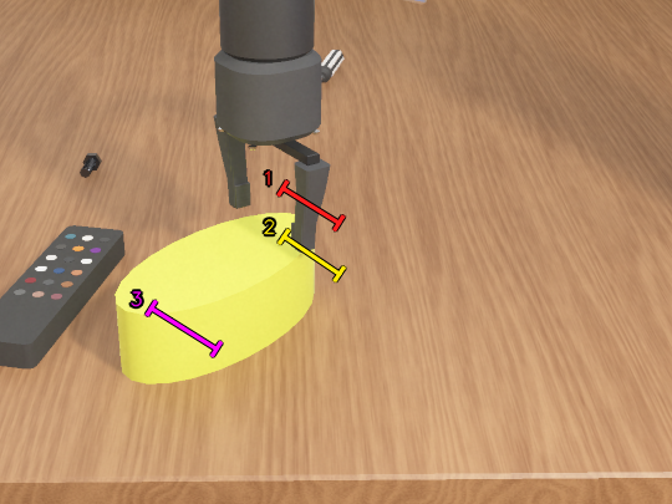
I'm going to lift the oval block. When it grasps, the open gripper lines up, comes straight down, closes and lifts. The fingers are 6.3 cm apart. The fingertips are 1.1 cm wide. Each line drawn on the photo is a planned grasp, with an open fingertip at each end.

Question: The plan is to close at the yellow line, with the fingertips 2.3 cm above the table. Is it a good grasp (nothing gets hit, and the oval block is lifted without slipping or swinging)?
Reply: No.
